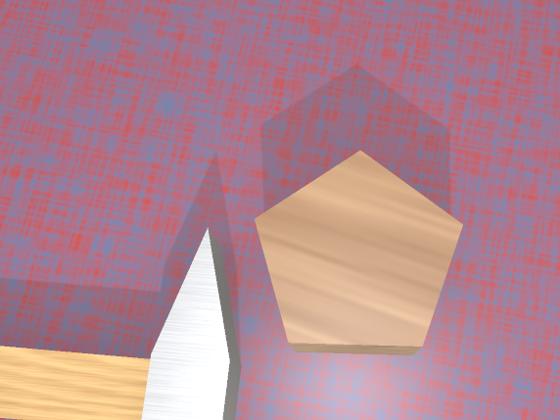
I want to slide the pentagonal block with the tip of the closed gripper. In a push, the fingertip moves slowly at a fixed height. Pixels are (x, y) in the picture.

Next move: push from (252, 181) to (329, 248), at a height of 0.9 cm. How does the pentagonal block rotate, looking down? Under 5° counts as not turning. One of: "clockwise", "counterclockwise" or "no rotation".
no rotation
